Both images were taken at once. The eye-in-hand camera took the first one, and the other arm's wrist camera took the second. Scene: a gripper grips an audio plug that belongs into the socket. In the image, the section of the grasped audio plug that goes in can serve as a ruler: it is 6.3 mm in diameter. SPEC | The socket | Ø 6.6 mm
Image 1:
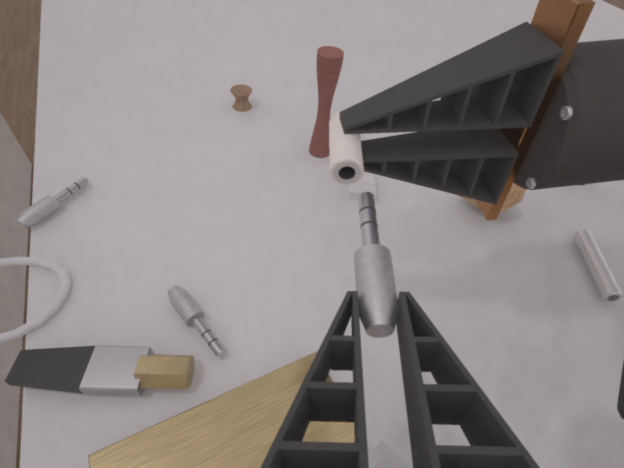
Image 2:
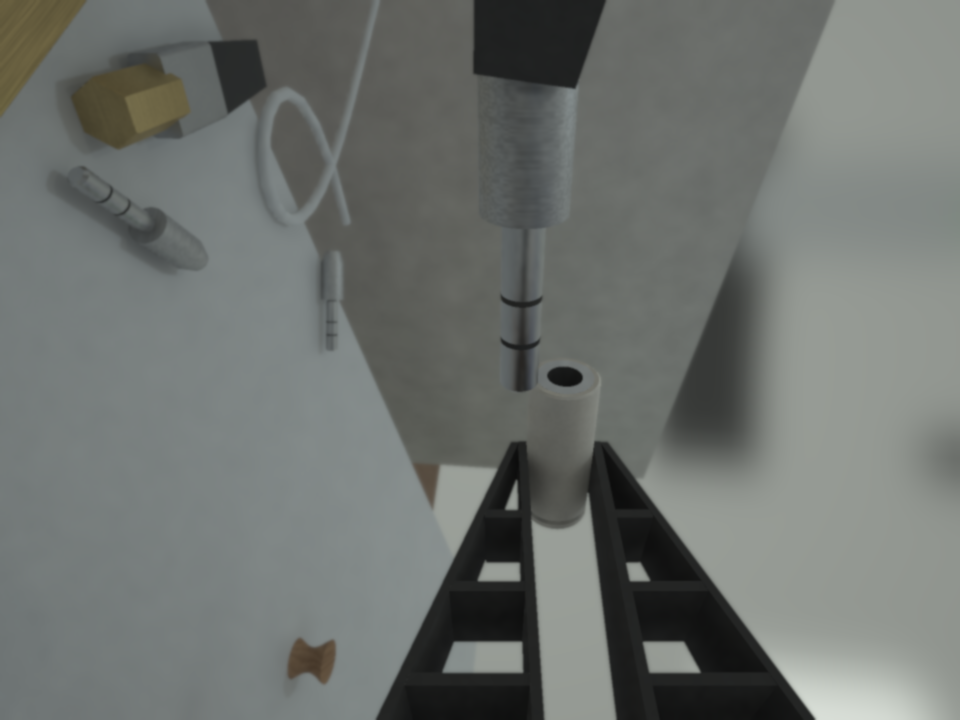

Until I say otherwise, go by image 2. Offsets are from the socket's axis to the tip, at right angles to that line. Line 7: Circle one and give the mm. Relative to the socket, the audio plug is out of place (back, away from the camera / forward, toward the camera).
Forward, toward the camera, 8.4 mm

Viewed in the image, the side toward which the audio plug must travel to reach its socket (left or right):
Right

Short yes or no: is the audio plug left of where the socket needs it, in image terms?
Yes

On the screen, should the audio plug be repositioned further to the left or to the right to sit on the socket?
It should be repositioned further to the right.
